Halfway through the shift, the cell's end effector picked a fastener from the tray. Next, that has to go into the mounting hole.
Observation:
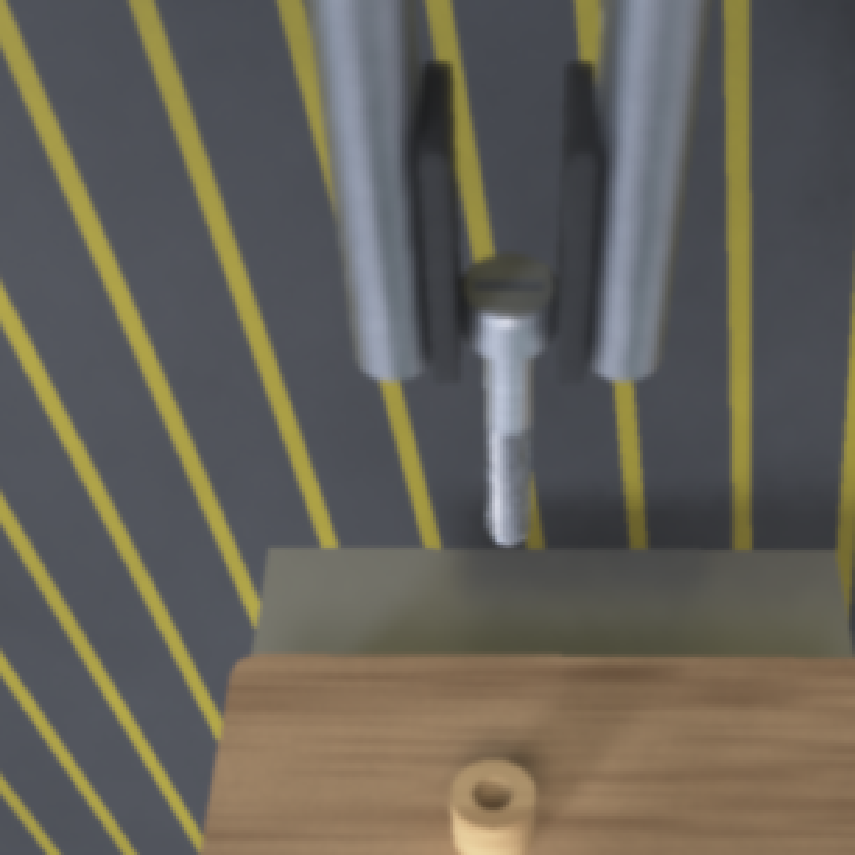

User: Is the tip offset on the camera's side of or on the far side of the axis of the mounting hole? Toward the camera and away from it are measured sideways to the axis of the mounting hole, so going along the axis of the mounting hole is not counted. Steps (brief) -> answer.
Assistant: Tip at (508, 528), mounting hole at (493, 793)
Gap along the axis ≈ 42.1 mm
Pushed straight in, it lands at (510, 784)
Its miss has a component of 9.1 px away from the camera
Scale that way ≈ 6.9 px/mm
Offset = 9.1 / 6.9 = 1.3 mm
Answer: Far side
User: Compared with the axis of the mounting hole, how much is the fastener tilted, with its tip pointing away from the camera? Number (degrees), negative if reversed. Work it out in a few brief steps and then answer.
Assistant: Tip at (508, 528)
30 mm back along its center line: (508, 286)
If it were straight, that would be at (507, 246)
The difference has a component of 36.3 px towards the camera
At about 7.8 px/mm, that's 36.3 / 7.8 = 4.7 mm
Its back end leans asin(4.7 / 30) = 9° that way, so its tip points away from the camera
Answer: 9
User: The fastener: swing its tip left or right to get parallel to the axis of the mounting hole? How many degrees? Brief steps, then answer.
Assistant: Tip at (508, 528)
30 mm back along its center line: (508, 286)
If it were straight, that would be at (507, 246)
The difference has a component of 0.6 px right
At about 13.1 px/mm, that's 0.6 / 13.1 = 0.0 mm
Its back end leans asin(0.0 / 30) = 0° that way
Answer: 0°
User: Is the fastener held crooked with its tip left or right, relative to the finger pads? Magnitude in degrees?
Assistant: 0°
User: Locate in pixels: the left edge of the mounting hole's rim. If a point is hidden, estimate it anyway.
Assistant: (472, 794)
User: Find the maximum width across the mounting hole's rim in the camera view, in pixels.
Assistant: 40
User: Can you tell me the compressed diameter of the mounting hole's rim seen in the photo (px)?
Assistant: 33
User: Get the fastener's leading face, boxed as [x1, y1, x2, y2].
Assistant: [488, 511, 529, 545]
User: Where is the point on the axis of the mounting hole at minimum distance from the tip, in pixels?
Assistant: (487, 538)
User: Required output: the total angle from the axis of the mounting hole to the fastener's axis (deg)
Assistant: 9
